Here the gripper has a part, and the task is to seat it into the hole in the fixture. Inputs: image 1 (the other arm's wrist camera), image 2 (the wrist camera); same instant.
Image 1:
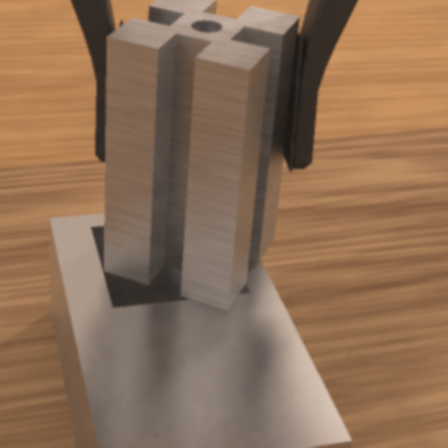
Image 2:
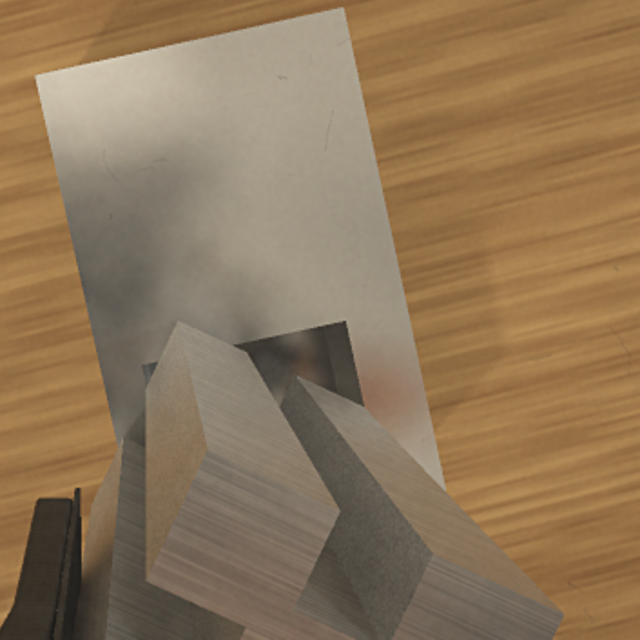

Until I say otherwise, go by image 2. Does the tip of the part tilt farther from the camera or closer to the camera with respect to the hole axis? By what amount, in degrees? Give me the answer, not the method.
0°
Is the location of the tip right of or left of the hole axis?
Left
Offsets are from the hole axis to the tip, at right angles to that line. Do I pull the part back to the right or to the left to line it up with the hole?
right
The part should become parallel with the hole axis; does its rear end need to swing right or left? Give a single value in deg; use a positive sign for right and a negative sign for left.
0
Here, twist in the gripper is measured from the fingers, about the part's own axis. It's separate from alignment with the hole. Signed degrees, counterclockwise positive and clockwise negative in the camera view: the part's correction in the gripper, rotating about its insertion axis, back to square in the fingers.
24°
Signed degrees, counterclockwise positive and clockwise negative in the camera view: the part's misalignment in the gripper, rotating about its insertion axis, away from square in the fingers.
-24°
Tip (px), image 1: (191, 254)
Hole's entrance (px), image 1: (167, 258)
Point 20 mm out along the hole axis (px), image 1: (171, 184)
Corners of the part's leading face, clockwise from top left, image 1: (160, 205), (274, 238), (228, 310), (103, 271)
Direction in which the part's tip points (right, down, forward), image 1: [-0.05, 0.87, 0.49]
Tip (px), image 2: (227, 455)
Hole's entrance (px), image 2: (265, 444)
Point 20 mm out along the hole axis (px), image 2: (288, 497)
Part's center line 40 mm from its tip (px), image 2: (268, 594)
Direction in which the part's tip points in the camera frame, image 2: [0.00, -0.03, 1.00]
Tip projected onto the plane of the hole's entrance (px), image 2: (227, 454)
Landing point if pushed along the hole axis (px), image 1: (191, 255)
